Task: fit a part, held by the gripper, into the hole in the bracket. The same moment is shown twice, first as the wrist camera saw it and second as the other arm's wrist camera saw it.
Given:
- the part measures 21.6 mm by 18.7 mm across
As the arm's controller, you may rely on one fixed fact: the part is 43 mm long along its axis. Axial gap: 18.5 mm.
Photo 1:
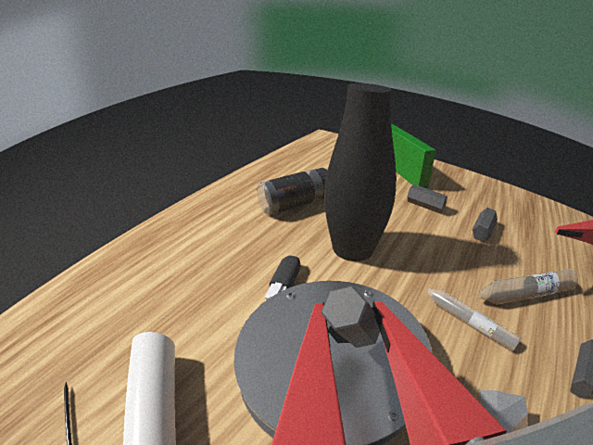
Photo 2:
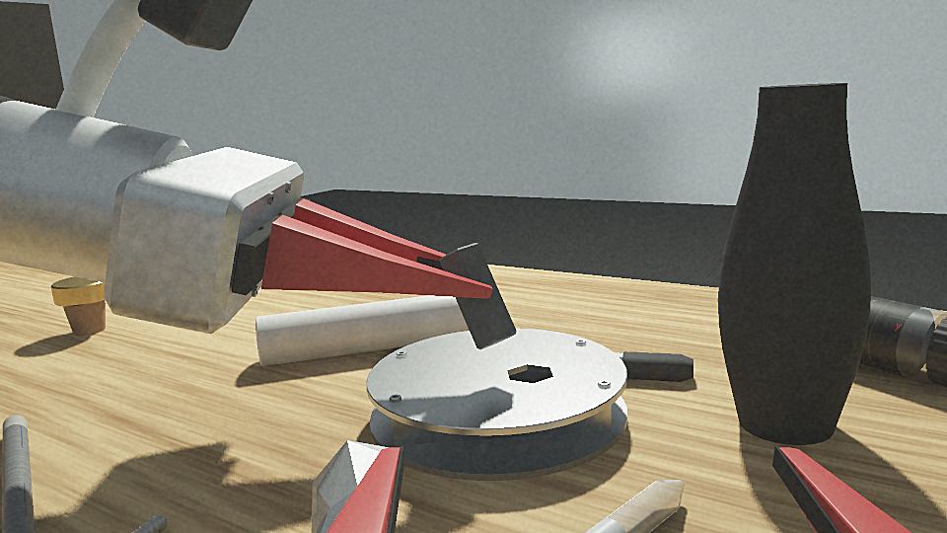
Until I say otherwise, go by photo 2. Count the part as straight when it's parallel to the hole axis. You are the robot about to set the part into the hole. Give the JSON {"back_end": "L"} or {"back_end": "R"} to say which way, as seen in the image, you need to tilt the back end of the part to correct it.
{"back_end": "R"}
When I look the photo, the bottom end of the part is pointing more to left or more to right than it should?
right
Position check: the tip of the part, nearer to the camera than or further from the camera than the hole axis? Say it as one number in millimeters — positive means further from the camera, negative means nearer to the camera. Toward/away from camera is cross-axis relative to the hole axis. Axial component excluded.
-7.8
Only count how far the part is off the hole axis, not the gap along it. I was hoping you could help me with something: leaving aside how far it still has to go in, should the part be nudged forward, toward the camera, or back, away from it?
back
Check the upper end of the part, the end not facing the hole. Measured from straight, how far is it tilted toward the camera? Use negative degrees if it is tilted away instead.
-22°
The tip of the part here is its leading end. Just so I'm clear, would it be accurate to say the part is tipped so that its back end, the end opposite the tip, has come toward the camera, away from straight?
No
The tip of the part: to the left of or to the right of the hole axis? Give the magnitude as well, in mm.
13.7 mm left
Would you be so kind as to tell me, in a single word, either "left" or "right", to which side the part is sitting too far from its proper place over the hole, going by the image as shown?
left
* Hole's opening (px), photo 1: (345, 330)
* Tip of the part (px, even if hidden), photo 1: (363, 330)
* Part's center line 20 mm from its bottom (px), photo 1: (355, 320)
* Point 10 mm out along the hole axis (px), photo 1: (347, 320)
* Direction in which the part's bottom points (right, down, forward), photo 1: [0.38, 0.52, 0.77]
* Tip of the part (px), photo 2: (497, 341)
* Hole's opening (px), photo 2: (530, 373)
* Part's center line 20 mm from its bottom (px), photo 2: (479, 300)
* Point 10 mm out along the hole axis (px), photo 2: (529, 352)
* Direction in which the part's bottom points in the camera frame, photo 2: [0.39, 0.90, -0.16]
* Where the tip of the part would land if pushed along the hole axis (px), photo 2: (499, 381)
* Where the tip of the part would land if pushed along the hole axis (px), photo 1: (358, 348)
